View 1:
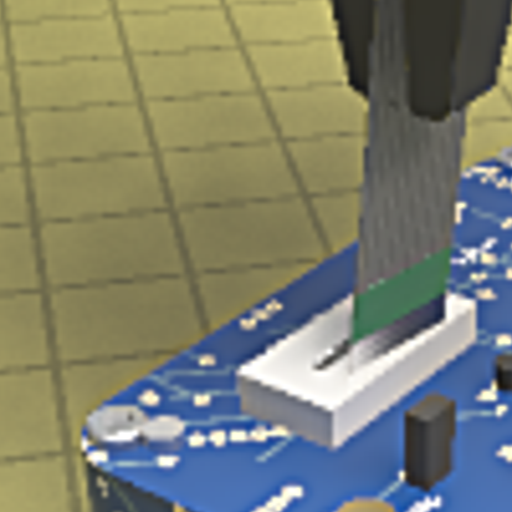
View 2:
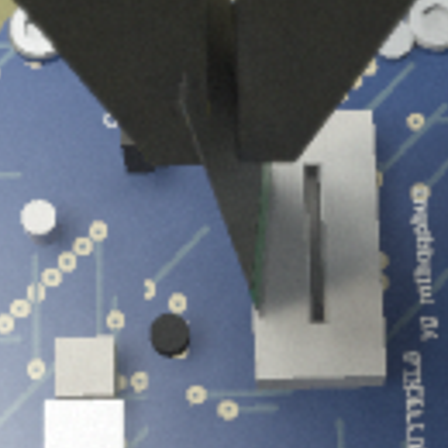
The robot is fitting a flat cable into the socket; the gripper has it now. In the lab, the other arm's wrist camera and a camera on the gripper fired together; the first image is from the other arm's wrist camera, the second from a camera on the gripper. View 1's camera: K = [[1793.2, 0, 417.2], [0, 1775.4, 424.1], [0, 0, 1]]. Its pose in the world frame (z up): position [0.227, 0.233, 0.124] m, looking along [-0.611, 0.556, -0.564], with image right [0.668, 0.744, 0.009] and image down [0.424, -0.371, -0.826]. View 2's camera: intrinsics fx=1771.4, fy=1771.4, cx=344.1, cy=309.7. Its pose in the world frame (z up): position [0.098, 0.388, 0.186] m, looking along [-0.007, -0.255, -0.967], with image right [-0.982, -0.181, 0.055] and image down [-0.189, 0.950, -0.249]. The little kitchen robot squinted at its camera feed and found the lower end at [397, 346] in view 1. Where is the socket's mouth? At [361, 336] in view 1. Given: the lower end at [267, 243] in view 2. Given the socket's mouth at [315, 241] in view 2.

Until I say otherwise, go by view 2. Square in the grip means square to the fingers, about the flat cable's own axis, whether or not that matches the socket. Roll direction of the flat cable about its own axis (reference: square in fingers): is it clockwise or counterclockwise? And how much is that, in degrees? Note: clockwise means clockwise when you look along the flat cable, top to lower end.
Clockwise, 7 deg
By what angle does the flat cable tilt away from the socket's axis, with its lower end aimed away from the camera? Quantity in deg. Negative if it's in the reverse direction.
0
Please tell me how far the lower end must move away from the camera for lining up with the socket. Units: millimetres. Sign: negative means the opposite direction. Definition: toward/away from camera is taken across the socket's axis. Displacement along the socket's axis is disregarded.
1
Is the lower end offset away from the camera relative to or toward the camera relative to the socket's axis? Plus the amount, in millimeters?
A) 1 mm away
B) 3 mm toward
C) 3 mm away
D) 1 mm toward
D
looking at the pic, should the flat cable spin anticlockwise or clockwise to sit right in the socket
anticlockwise
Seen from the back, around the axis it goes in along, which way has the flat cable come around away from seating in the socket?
Clockwise
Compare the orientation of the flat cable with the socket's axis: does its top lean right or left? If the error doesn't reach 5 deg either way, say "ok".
Left
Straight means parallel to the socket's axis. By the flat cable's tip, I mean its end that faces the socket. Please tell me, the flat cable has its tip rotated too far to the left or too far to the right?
Too far to the right.
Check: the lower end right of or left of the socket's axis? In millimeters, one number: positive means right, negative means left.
-5
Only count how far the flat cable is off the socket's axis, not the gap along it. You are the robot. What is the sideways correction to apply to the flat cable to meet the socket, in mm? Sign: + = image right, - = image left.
+5 mm
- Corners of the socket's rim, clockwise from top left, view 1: [311, 365], [398, 304], [408, 308], [321, 369]
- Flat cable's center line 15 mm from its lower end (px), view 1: [408, 228]
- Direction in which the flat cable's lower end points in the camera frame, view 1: [-0.08, 0.78, 0.62]
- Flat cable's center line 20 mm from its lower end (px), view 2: [245, 172]
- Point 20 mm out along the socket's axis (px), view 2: [324, 174]
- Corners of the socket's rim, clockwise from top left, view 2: [305, 164], [318, 164], [326, 320], [312, 321]
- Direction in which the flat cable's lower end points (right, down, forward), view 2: [0.05, 0.27, 0.96]
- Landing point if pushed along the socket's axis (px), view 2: [267, 244]
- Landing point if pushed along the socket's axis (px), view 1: [397, 348]
